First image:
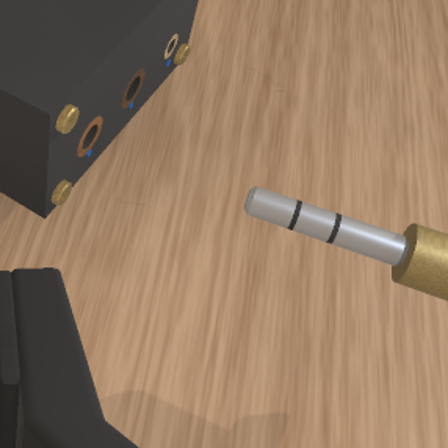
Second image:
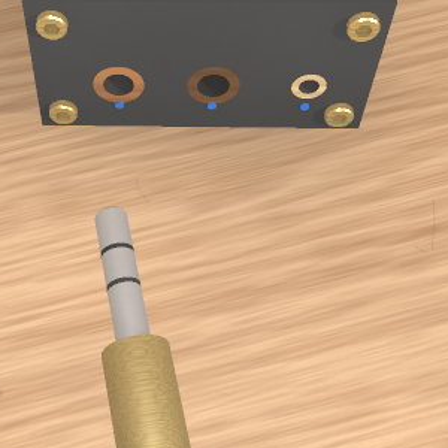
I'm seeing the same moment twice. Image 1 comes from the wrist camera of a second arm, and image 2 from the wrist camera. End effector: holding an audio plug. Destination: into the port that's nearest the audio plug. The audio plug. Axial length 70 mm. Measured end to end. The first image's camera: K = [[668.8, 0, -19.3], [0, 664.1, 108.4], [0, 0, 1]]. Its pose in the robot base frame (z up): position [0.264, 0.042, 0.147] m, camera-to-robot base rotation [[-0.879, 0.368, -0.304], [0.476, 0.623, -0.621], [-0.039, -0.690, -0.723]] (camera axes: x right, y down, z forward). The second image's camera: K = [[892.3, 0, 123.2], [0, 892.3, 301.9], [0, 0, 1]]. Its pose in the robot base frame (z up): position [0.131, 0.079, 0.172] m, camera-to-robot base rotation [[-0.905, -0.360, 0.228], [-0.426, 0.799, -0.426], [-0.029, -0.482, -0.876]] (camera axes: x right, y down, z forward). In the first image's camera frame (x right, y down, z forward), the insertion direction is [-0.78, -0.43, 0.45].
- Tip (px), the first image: (246, 198)
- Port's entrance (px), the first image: (90, 136)
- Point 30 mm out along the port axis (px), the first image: (205, 196)
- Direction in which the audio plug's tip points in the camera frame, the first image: [-0.89, -0.31, 0.34]
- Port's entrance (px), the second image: (118, 85)
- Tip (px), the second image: (110, 213)
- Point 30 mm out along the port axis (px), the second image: (112, 196)
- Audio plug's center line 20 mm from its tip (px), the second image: (126, 302)
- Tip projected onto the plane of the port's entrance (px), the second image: (118, 65)
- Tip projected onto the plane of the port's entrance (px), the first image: (92, 120)
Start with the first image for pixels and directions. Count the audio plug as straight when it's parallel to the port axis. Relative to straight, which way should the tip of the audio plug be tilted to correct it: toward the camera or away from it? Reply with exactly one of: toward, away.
away
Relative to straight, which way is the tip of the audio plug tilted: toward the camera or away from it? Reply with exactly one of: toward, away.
toward
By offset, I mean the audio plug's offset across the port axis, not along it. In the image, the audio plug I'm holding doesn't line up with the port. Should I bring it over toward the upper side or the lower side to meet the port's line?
lower
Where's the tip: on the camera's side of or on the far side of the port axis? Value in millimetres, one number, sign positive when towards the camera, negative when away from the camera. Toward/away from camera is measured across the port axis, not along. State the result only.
4
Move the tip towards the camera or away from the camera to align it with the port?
Away
